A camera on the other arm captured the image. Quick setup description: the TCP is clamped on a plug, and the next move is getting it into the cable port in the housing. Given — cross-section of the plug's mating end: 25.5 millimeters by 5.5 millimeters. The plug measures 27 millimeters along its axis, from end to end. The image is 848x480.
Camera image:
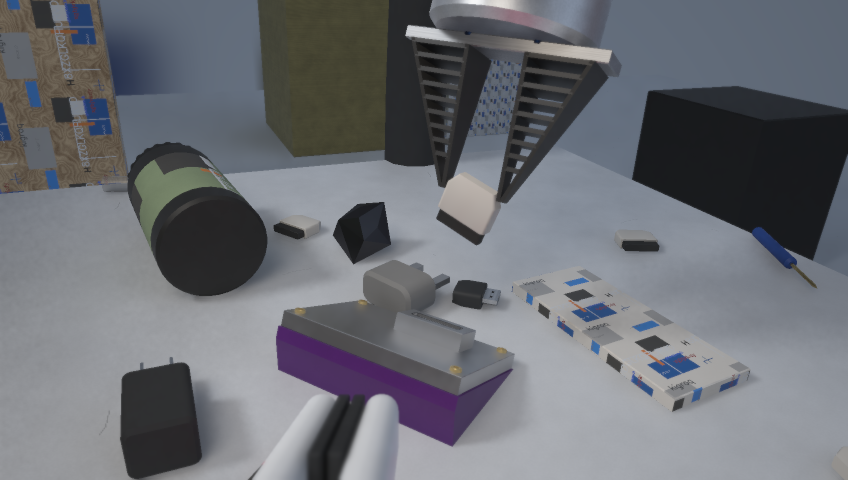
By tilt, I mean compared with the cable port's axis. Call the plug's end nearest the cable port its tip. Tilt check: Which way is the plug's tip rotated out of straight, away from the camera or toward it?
The tip is rotated 22° away from the camera.
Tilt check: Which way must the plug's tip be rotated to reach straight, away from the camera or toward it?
The tip must be rotated 22° toward the camera.
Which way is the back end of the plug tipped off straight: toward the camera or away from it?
The back end is tipped toward the camera.
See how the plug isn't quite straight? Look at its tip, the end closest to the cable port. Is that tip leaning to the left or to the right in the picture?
Left
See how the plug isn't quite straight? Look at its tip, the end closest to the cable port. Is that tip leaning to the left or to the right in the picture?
Left
